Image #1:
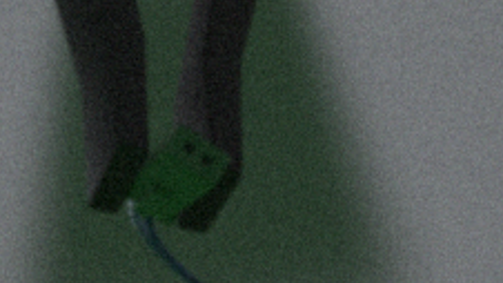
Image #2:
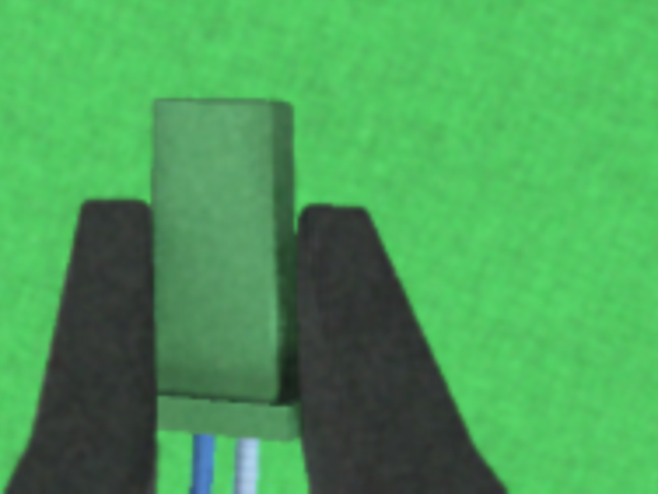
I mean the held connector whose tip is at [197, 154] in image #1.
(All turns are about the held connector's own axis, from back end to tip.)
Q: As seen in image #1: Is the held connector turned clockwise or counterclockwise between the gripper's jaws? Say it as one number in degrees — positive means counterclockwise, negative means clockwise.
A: -23

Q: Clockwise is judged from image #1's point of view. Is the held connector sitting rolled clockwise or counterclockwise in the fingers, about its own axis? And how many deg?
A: clockwise, 23 deg

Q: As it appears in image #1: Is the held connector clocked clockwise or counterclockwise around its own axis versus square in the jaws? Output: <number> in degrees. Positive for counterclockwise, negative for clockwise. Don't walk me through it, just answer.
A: -23

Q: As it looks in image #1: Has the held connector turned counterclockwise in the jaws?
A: no
